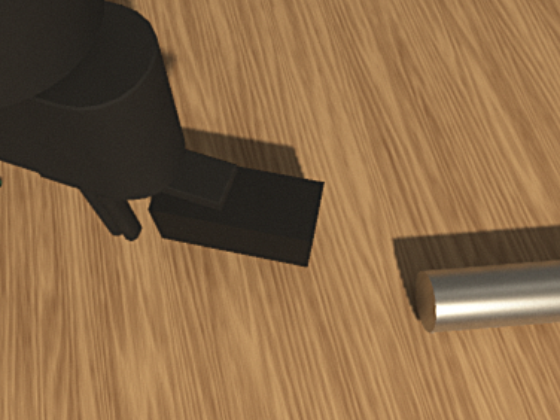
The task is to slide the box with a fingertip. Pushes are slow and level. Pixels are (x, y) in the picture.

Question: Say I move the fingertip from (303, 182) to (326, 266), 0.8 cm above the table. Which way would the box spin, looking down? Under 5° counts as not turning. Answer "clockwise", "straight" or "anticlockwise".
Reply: clockwise
